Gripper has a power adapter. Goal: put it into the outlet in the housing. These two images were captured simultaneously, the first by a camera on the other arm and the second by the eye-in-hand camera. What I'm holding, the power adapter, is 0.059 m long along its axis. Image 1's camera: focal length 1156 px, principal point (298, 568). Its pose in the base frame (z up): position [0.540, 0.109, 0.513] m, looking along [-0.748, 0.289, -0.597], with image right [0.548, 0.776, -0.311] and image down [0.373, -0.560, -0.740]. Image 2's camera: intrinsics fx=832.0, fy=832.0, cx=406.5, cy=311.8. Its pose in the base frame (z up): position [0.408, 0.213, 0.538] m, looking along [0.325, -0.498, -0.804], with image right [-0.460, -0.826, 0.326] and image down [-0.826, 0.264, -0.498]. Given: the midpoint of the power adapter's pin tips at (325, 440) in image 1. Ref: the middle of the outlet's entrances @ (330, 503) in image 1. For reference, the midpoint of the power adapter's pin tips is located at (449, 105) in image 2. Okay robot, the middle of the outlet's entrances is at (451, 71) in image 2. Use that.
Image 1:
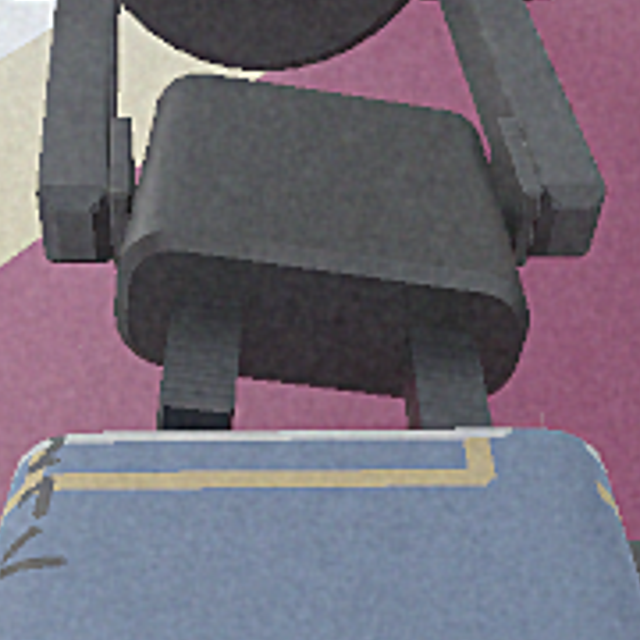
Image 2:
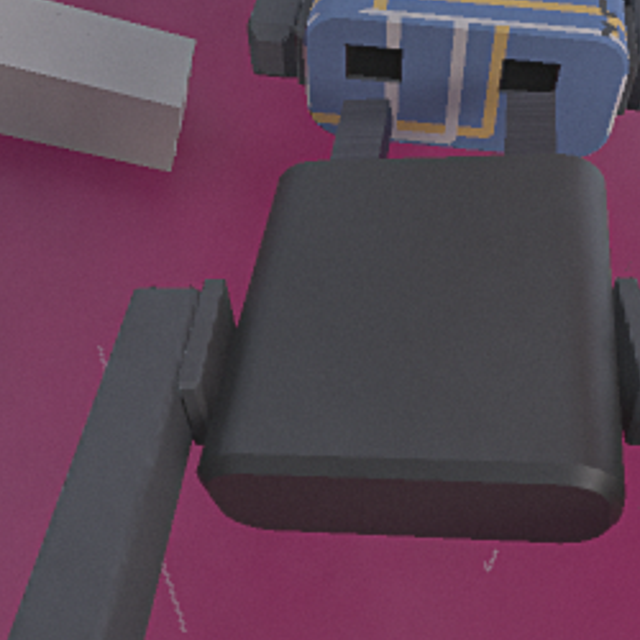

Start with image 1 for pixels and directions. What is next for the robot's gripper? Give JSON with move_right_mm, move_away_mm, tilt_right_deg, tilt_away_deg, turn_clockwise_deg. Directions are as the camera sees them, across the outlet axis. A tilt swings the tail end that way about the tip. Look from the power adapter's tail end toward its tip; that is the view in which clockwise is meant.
{"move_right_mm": 0.2, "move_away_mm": 0.3, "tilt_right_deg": 0, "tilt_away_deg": 0, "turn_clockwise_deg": 9}
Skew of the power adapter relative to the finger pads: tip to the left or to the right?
left
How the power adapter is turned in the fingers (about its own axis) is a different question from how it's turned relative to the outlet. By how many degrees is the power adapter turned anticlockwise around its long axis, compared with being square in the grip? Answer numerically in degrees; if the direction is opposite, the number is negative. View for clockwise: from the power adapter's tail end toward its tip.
+7
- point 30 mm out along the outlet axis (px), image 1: (324, 307)
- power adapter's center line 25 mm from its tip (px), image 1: (321, 289)
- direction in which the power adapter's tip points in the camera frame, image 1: [0.00, 0.68, -0.73]
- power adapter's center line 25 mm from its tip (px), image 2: (434, 241)
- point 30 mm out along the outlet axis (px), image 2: (433, 224)
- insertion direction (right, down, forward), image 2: [0.10, -0.79, 0.61]
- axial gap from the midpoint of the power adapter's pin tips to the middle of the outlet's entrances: 8.0 mm
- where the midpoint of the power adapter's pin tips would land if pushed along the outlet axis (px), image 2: (453, 69)
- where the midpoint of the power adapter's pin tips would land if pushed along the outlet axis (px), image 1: (327, 501)
